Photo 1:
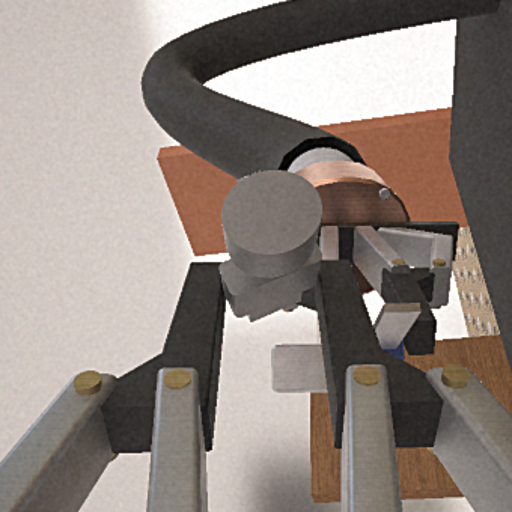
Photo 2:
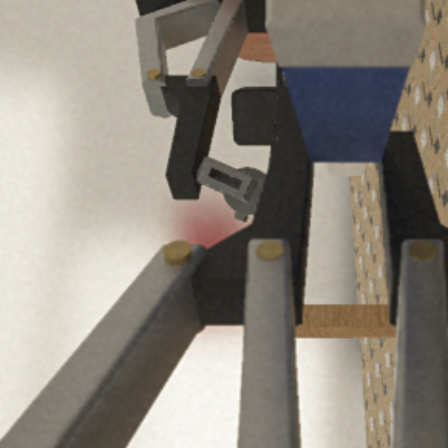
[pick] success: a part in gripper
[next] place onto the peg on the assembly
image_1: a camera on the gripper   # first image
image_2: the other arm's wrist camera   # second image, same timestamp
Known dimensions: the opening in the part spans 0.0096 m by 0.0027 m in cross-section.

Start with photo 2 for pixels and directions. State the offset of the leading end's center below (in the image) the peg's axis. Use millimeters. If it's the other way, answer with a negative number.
1.5

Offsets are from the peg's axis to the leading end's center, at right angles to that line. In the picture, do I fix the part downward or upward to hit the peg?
Fix it upward in the picture.

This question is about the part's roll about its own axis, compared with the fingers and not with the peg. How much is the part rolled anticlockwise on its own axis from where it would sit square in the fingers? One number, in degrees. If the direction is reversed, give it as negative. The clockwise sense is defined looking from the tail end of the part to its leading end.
24

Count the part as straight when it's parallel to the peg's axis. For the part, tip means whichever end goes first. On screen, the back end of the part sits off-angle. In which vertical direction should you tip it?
Down

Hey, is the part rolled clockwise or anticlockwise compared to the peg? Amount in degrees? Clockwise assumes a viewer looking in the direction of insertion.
anticlockwise, 24 degrees

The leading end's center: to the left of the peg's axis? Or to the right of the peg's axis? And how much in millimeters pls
left, 33.8 mm
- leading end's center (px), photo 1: (270, 299)
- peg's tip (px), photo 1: (402, 307)
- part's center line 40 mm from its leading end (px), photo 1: (271, 228)
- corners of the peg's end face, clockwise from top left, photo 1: (383, 303), (419, 302), (420, 311), (384, 312)
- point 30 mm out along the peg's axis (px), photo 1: (431, 256)
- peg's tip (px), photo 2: (346, 171)
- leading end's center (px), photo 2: (225, 178)
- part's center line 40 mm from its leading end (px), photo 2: (250, 191)
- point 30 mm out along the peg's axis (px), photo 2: (346, 187)
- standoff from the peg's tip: 3.3 mm
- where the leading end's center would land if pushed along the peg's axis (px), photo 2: (222, 176)
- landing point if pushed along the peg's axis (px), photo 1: (270, 304)
